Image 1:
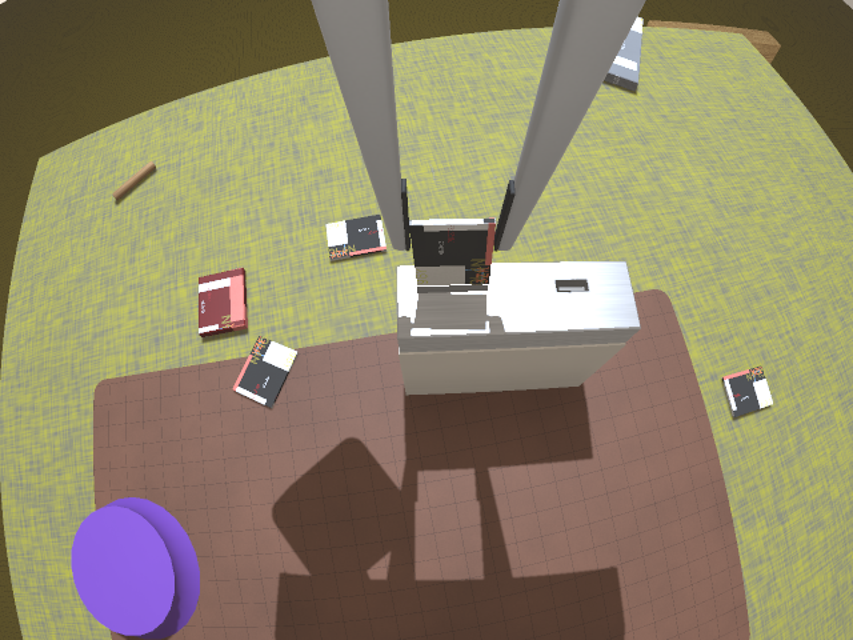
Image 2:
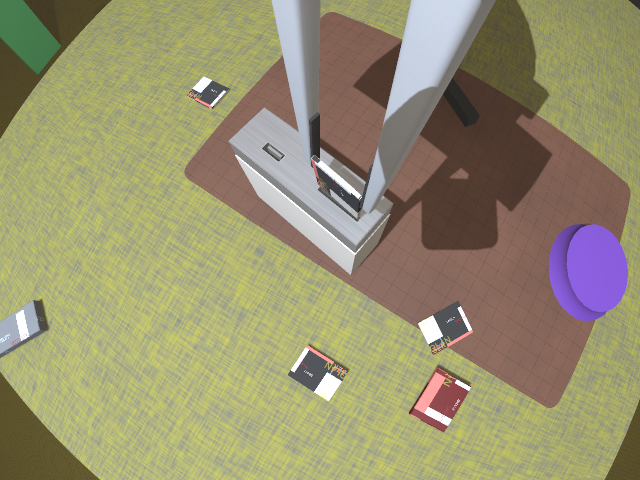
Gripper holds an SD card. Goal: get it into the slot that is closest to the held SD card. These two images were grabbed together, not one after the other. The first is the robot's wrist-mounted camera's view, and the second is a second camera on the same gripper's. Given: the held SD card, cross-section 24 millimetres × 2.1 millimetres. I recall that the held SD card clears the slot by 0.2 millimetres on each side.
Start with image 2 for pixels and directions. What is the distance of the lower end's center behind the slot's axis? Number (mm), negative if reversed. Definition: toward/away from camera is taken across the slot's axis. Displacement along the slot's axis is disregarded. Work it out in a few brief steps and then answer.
Image 2: lower end at (338, 199), slot at (338, 203)
Image 1: lower end at (453, 282), slot at (452, 288)
Let g be the gap along the axis, d the offset away from image 2's camera, and s the offset to the right in image 2
s ≈ 0.1 mm
In image 2 it looks 1.8 mm out along the axis: 0.35 g + 0.94 d = 1.8
In image 1 it looks 2.1 mm out along the axis: 0.44 g - 0.58 d - 0.68 s = 2.1
Solving: g = 5.0 mm, d = 0.1 mm
Answer: 0.1
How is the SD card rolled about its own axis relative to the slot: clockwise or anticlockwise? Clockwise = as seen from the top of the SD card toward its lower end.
clockwise
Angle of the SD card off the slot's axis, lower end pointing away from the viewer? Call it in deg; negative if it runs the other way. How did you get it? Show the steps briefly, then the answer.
If it were straight, the SD card would be seen about 21° from end-on
It's seen about 15° from end-on
Its top leans 21 - 15 = 6° toward the viewer, so its lower end points away from the viewer
Answer: 6
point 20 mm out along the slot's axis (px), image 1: (455, 260)
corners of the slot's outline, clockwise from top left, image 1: (416, 286), (487, 284), (488, 291), (416, 293)
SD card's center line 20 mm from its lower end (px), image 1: (452, 246)
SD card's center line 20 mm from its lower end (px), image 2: (337, 186)
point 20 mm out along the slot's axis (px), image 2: (338, 186)
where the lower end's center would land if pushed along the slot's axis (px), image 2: (338, 203)
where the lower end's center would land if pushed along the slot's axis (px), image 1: (452, 289)
